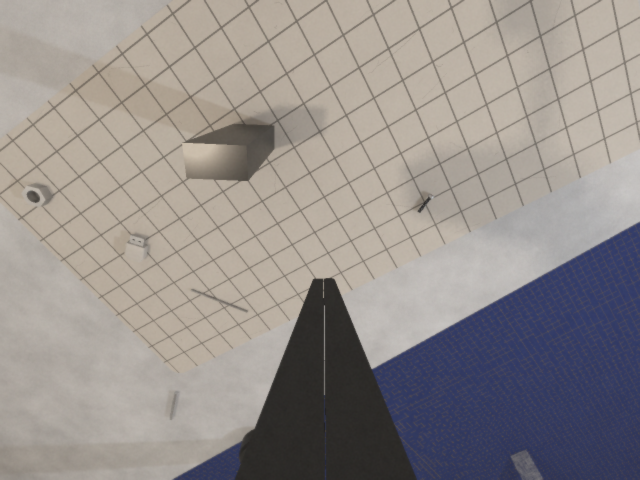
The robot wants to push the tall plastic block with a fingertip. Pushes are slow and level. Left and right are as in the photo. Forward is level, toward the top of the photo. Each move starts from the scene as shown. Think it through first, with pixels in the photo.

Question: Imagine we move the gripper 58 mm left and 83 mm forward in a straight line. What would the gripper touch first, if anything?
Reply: Path of the gripper's tip: (323, 280) to (171, 89)
Height above the table: 181 mm to 181 mm
Nothing is in the way.
Answer: Nothing

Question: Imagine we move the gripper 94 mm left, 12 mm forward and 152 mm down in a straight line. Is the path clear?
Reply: Path of the gripper's tip: (323, 280) to (216, 179)
Height above the table: 181 mm to 29 mm
Nothing is in the way.
Answer: Yes.
